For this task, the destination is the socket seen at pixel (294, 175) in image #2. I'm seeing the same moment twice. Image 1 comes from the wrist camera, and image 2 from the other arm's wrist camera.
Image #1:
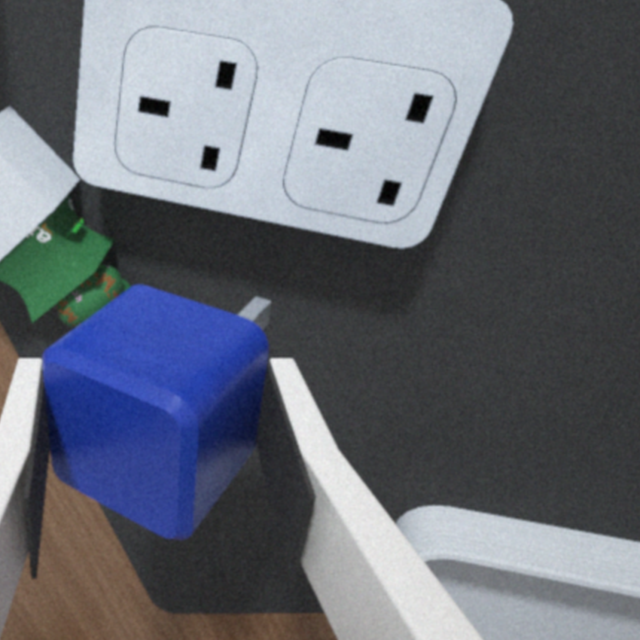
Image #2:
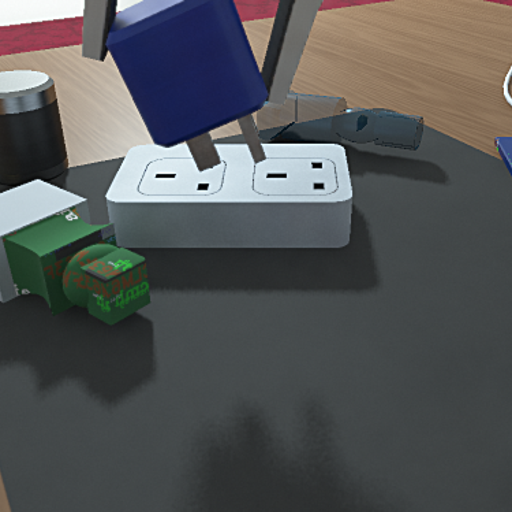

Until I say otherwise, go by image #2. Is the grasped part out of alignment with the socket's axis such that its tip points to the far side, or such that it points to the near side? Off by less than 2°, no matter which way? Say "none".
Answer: none

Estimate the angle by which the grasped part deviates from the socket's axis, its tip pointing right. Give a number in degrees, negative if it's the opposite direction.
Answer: +20

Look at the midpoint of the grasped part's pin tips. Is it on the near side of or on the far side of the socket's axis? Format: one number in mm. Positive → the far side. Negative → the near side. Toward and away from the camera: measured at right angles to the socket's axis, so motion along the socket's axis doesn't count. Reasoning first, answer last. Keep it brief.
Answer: Image #2: tip at (230, 157), socket at (294, 175)
Image #1: tip at (225, 334), socket at (364, 144)
Let g be the gap along the axis, d the offset away from image #2's camera, and s the offset to the right in image #2
s ≈ -23.8 mm
In image #2 it looks 5.8 mm out along the axis: 0.92 g + 0.38 d + 0.02 s = 5.8
In image #1 it looks 41.1 mm out along the axis: 0.32 g - 0.88 d + 0.36 s = 41.1
Solving: g = 26.2 mm, d = -46.9 mm
=> -46.9

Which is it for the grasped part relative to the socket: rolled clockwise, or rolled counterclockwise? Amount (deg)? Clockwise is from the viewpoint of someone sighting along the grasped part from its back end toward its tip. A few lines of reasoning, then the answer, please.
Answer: Across its tip, its midline runs from (199, 170) to (262, 144)
Matched to the socket, that would run from (199, 169) to (262, 146)
So it's rolled about 8° counterclockwise
=> Counterclockwise, 8°
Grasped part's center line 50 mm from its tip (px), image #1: (115, 444)
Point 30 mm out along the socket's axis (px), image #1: (370, 190)
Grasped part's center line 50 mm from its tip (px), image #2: (167, 8)
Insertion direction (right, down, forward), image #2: [0.02, 0.81, 0.58]
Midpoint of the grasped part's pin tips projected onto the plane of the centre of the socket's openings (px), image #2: (233, 228)
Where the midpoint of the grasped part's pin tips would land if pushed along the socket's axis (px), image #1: (236, 285)
